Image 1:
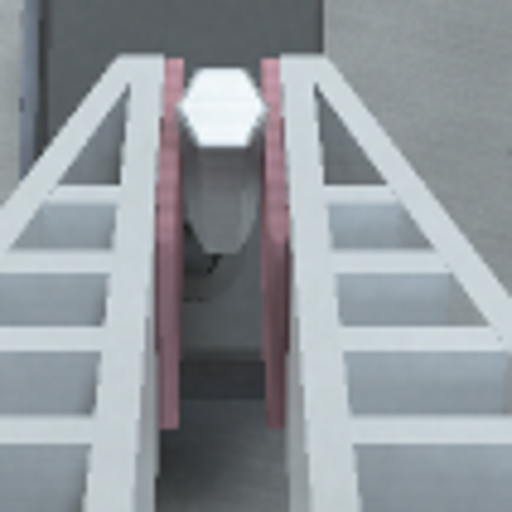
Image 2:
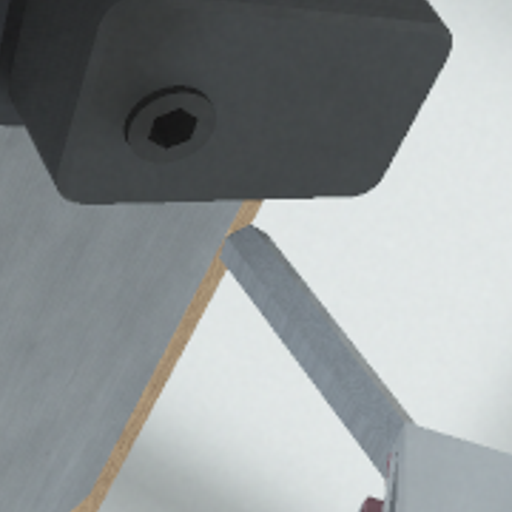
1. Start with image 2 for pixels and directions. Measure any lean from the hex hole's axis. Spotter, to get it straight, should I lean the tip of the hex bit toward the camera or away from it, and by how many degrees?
Toward the camera, 3°
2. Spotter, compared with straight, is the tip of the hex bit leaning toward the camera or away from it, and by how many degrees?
Away from the camera, 3°
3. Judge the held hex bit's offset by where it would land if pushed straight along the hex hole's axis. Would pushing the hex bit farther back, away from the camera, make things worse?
Yes
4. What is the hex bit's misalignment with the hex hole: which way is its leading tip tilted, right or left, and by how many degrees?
Left, 6 degrees
